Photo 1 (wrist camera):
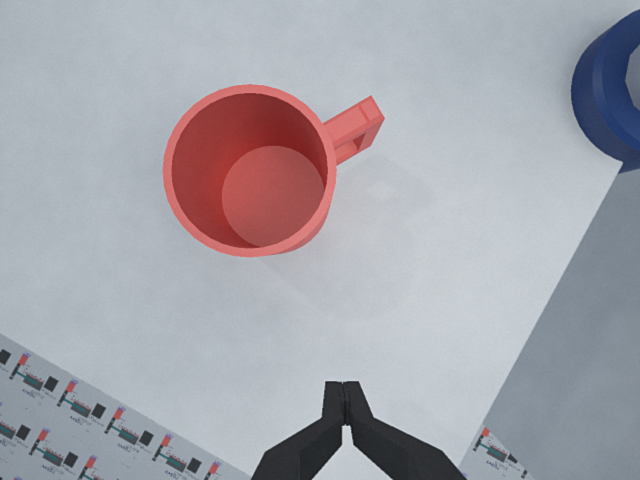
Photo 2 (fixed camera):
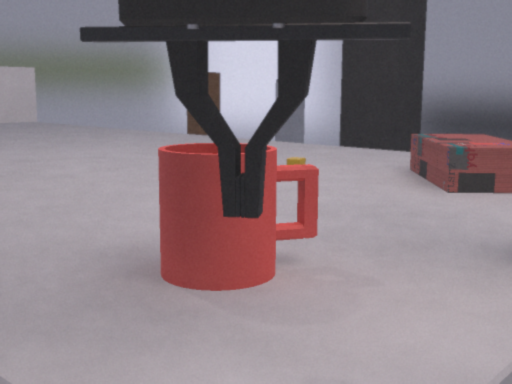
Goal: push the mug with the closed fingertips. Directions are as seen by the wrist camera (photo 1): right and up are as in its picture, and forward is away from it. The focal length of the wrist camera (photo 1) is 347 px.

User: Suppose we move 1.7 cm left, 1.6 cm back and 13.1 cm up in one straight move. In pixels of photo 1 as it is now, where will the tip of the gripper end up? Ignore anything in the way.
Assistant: [301, 82]

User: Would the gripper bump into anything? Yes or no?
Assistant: Yes

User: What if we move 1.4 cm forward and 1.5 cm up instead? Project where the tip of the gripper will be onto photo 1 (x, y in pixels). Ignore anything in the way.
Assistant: [340, 348]

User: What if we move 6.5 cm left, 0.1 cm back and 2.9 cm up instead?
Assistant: [194, 328]

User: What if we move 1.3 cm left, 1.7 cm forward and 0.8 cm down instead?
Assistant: [313, 392]
